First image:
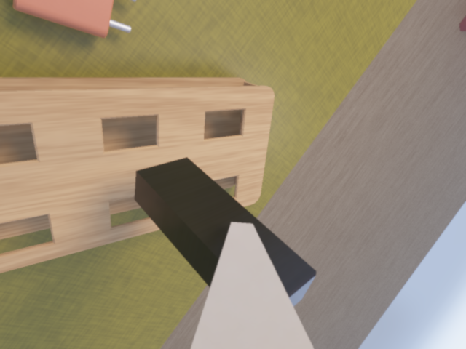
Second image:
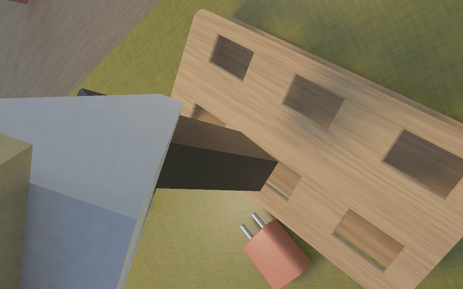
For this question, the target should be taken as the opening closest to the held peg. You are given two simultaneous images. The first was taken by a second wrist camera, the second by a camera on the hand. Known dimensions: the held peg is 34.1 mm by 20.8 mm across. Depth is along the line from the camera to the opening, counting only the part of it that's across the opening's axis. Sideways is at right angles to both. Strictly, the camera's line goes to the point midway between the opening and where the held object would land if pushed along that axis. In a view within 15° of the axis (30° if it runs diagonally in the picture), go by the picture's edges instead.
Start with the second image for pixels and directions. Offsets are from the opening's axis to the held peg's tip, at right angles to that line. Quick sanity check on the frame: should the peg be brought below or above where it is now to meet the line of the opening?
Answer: Below
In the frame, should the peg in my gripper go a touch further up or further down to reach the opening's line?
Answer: down
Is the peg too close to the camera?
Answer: Yes.
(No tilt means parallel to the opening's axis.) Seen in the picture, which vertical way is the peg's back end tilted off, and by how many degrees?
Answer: Up, 16°
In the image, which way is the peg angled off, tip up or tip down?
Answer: Tip down
